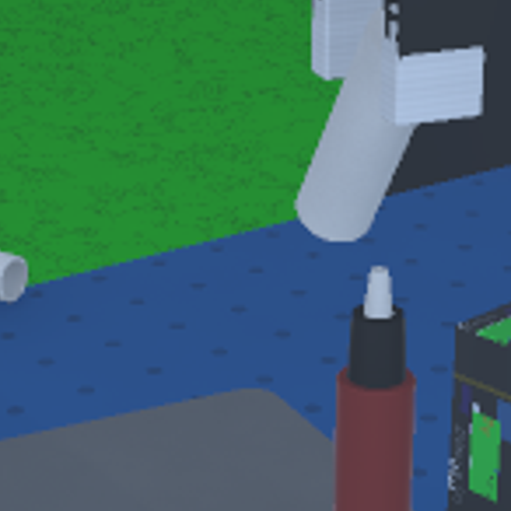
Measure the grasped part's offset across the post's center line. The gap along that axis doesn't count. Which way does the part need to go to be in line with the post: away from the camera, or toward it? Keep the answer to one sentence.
It needs to go away from the camera.

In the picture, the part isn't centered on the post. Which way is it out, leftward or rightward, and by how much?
Leftward, 10.6 mm

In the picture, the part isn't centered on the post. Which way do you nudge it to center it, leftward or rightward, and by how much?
Rightward, 10.6 mm

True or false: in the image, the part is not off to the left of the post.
False

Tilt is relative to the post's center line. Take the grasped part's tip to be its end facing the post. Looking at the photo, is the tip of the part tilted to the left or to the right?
To the left.

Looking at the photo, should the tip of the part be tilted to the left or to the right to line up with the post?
To the right.

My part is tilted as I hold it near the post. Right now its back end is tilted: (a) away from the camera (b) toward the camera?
b

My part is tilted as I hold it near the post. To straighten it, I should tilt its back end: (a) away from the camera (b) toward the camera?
a
